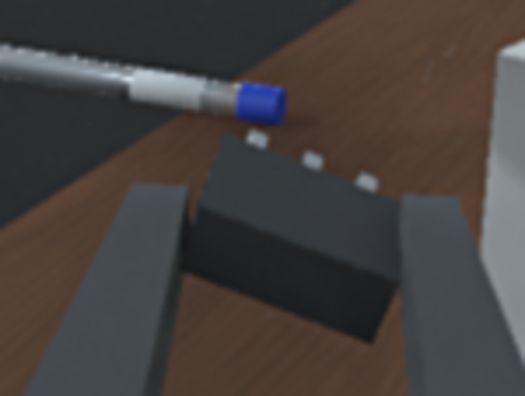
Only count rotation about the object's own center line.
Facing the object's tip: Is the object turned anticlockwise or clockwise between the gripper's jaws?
anticlockwise

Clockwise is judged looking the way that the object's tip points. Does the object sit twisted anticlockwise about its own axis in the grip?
no
